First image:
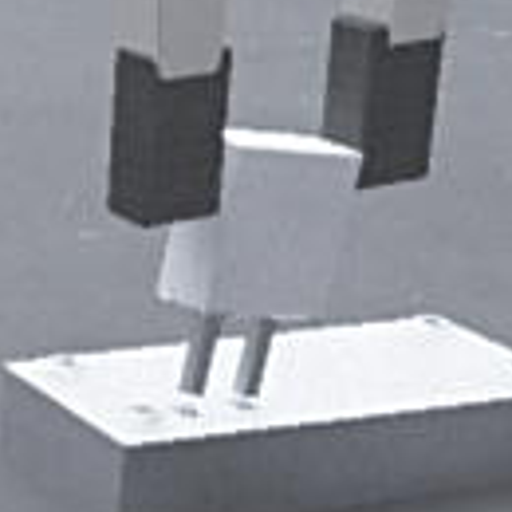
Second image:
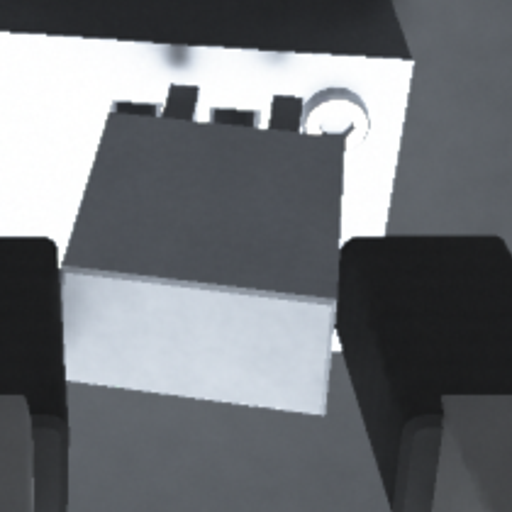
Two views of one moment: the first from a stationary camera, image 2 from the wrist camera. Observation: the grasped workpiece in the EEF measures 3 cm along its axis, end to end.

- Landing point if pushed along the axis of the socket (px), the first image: [214, 422]

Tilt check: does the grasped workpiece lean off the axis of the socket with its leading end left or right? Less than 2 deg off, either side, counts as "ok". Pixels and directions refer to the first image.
Left

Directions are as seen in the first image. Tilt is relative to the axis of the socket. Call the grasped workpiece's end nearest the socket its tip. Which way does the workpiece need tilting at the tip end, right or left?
Right
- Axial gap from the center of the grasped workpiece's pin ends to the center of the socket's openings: 4 mm
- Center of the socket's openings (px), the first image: [218, 406]
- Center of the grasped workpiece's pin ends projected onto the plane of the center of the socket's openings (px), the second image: [232, 82]

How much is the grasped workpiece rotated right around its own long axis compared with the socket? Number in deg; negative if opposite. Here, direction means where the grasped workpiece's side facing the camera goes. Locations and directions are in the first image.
3

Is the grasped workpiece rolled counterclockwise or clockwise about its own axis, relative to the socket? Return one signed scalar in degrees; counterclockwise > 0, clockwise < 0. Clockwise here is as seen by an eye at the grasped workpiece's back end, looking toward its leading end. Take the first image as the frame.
3
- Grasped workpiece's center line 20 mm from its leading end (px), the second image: [209, 248]
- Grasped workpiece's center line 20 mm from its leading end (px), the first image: [257, 229]
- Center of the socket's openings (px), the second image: [183, 127]
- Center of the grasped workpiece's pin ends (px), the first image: [218, 394]

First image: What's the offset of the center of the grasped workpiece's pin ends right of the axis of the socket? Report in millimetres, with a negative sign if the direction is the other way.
0

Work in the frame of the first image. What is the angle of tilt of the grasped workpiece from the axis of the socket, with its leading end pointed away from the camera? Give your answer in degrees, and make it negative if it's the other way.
-7
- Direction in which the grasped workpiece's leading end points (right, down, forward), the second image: [0.21, -0.44, 0.87]

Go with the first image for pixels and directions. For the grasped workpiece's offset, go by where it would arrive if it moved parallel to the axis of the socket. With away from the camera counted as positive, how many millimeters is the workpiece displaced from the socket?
-6 mm

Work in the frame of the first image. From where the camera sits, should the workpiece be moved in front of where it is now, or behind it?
behind
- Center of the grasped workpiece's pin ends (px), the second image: [235, 103]

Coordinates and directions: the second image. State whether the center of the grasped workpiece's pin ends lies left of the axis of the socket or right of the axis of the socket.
Right
